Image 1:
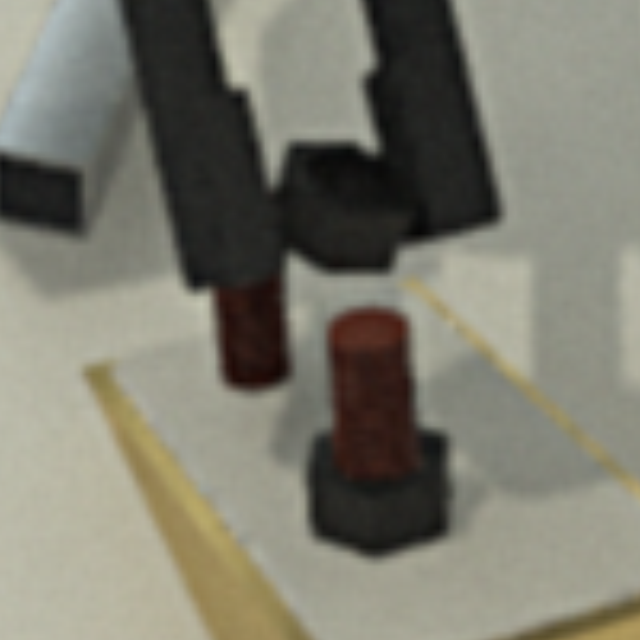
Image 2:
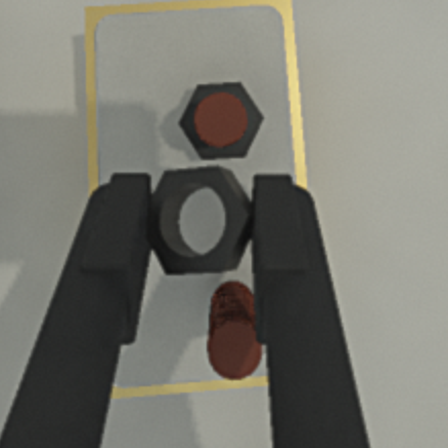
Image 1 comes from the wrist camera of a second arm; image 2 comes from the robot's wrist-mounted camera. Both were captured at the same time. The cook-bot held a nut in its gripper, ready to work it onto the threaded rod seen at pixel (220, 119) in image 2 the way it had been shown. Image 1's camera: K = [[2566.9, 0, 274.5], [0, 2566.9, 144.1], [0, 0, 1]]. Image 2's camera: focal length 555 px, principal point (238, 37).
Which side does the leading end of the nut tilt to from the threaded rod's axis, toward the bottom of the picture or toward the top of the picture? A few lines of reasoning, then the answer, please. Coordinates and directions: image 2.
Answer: Leading end at (209, 220)
10 mm back along its center line: (188, 219)
If it were straight, that would be at (207, 231)
The difference has a component of 11.6 px toward the top of the picture
At about 6.74 px/mm, that's 11.6 / 6.74 = 1.7 mm
Its rear end leans asin(1.7 / 10) = 10° that way, so its leading end points toward the bottom of the picture
So: Down
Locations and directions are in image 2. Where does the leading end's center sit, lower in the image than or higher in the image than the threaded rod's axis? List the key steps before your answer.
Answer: Leading end at (209, 220), threaded rod at (220, 119)
Gap along the axis ≈ 2.9 mm
Pushed straight on, it lands at (209, 217)
Its miss has a component of 98.4 px toward the bottom of the picture
Scale that way ≈ 5.72 px/mm
Offset = 98.4 / 5.72 = 17.2 mm
So: Lower
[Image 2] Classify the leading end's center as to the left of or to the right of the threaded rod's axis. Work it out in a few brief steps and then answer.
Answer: Leading end at (209, 220), threaded rod at (220, 119)
Gap along the axis ≈ 2.9 mm
Pushed straight on, it lands at (209, 217)
Its miss has a component of 10.5 px left
Scale that way ≈ 5.56 px/mm
Offset = 10.5 / 5.56 = 1.9 mm
So: Left
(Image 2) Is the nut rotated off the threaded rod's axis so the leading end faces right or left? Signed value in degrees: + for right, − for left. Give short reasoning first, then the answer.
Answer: Leading end at (209, 220)
10 mm back along its center line: (188, 219)
If it were straight, that would be at (207, 231)
The difference has a component of 18.8 px left
At about 6.45 px/mm, that's 18.8 / 6.45 = 2.9 mm
Its rear end leans asin(2.9 / 10) = 17° that way, so its leading end points right
So: 17
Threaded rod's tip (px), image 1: (367, 324)
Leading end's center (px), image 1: (330, 237)
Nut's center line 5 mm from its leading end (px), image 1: (341, 202)
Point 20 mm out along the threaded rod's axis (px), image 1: (355, 163)
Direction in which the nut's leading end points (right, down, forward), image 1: [-0.25, 0.85, 0.46]
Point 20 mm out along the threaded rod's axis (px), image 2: (219, 117)
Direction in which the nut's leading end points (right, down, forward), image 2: [0.27, 0.32, 0.91]
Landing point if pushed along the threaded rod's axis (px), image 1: (332, 259)
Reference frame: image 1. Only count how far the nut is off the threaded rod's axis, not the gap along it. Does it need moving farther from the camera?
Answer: No.
